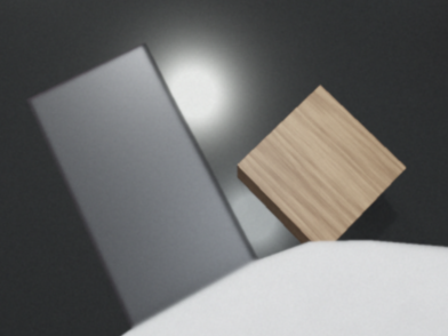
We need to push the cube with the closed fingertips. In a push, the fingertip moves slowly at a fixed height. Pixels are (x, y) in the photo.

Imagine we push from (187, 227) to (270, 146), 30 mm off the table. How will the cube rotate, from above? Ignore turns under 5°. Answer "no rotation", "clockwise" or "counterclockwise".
clockwise
